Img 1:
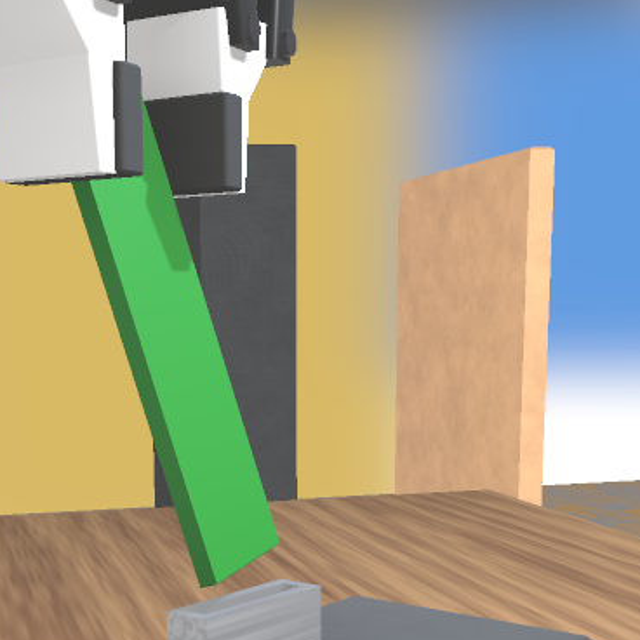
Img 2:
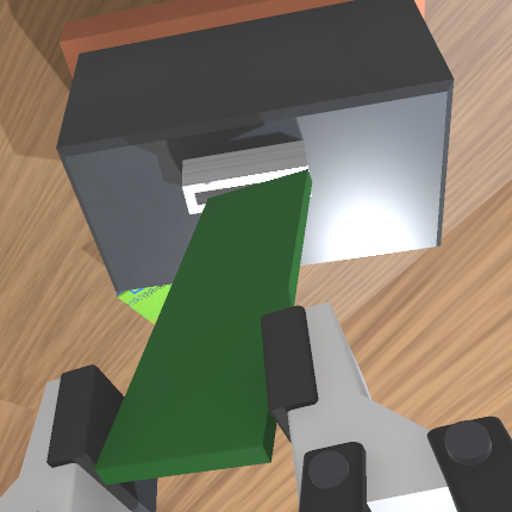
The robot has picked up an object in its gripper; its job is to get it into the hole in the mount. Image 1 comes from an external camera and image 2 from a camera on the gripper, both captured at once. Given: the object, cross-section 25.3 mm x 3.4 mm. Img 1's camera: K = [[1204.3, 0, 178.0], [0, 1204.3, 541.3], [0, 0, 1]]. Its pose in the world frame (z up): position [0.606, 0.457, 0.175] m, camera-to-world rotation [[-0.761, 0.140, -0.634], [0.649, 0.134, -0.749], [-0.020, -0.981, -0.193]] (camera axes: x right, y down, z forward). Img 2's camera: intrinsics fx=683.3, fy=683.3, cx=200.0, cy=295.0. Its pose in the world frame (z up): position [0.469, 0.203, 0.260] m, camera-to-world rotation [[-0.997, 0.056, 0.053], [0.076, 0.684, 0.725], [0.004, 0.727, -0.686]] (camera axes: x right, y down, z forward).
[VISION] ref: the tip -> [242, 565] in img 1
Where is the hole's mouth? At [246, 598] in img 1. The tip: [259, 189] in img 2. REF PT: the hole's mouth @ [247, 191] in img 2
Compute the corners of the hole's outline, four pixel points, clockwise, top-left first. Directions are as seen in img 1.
[188, 610], [283, 583], [300, 586], [205, 614]
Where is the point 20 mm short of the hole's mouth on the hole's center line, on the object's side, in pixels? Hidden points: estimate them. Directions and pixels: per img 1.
[245, 484]
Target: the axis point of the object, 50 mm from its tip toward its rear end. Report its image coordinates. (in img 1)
[156, 291]
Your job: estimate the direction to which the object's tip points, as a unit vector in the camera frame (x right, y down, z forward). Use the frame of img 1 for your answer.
[0.30, 0.94, 0.13]
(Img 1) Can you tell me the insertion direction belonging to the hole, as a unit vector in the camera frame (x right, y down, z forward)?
[0.02, 0.98, 0.19]
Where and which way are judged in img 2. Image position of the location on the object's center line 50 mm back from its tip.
[224, 309]
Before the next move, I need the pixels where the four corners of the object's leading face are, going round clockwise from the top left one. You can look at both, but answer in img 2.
[208, 197], [308, 168], [312, 181], [213, 209]
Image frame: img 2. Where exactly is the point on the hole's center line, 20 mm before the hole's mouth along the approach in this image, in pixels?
[251, 245]
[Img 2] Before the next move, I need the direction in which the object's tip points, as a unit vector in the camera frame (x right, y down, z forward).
[0.19, -0.56, 0.81]
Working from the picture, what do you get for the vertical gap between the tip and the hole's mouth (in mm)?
4.9 mm
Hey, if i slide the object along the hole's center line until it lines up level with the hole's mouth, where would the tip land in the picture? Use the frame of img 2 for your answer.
[257, 177]
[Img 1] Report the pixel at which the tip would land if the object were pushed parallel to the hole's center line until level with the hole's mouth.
[242, 591]
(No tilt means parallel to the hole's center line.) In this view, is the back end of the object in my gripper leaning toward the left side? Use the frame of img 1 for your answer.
Yes
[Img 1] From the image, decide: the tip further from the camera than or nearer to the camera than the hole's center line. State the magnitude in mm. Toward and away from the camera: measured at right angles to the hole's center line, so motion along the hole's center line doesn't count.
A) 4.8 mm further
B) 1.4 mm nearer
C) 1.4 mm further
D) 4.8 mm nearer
A
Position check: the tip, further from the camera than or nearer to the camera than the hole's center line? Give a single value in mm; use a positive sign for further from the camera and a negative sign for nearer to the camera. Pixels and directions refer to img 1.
+4.8
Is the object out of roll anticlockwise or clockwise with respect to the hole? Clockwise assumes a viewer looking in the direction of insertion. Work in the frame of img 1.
Anticlockwise
